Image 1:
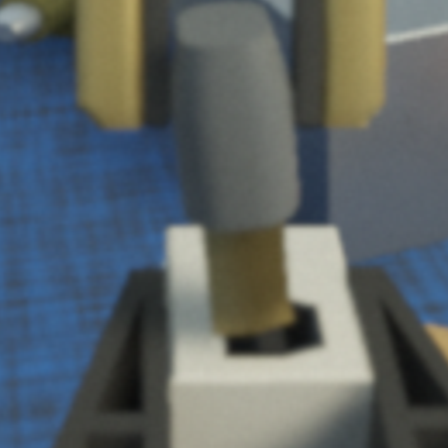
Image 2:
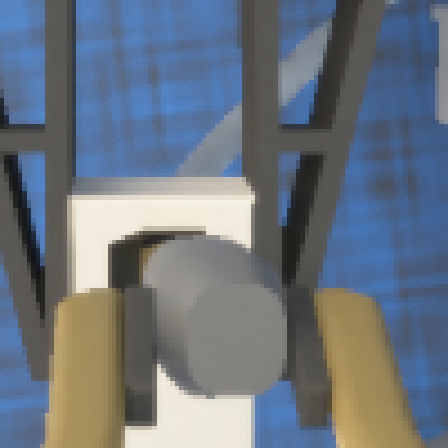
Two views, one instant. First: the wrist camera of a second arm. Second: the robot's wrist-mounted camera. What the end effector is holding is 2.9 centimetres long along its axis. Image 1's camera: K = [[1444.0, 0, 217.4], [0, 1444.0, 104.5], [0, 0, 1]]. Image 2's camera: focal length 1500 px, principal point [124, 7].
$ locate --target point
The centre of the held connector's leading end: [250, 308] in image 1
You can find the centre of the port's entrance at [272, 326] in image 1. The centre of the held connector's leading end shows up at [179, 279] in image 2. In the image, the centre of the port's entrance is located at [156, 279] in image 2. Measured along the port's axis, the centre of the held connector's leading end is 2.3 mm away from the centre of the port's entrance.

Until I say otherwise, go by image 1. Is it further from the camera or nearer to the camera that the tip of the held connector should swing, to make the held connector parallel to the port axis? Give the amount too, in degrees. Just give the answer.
3° nearer

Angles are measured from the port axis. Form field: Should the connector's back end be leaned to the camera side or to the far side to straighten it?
The back end should be leaned 3° to the far side.

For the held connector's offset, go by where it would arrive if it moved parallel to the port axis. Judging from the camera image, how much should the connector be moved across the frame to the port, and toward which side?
2 mm toward the right

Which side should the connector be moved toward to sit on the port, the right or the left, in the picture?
right

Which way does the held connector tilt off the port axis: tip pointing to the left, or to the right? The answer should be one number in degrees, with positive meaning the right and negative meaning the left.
6

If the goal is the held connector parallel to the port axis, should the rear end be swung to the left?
no
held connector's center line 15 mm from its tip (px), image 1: [236, 168]
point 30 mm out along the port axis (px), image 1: [284, 27]
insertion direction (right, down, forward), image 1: [-0.02, 0.91, 0.42]
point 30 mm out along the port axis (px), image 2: [164, 359]
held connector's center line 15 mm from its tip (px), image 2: [205, 307]
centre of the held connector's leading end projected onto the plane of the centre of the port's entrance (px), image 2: [178, 275]
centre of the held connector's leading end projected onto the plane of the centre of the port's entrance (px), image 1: [249, 329]

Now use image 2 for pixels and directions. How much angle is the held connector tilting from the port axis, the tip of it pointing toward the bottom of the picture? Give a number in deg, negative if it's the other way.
3

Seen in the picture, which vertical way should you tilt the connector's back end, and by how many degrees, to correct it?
Down, 3°

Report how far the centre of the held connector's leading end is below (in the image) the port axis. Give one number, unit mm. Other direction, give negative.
0
